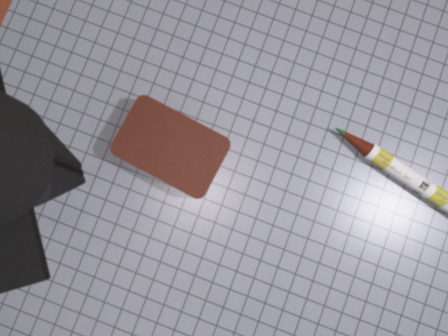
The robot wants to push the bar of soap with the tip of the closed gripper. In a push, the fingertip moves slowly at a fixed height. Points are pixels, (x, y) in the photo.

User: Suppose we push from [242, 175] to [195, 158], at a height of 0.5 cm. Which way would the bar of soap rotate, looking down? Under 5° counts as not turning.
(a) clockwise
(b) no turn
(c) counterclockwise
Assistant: b
